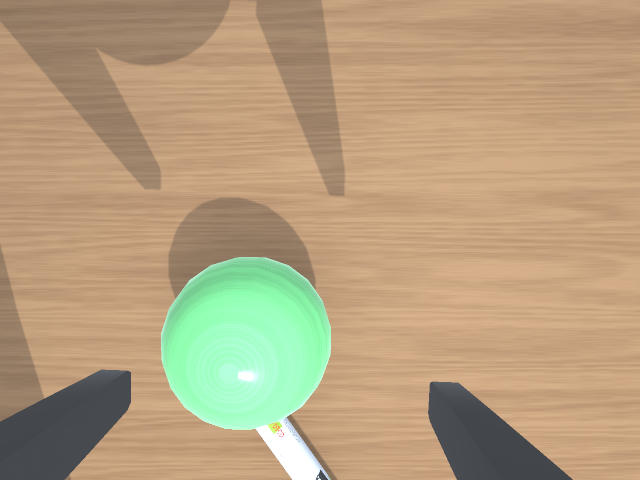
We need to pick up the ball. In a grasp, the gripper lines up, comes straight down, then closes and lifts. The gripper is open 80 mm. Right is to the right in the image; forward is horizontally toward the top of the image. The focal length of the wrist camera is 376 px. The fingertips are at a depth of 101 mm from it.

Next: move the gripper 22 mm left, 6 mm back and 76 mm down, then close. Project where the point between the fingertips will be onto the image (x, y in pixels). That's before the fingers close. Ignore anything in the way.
(251, 326)

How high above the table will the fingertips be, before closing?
29 mm

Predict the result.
It's held firmly, and lifts cleanly.
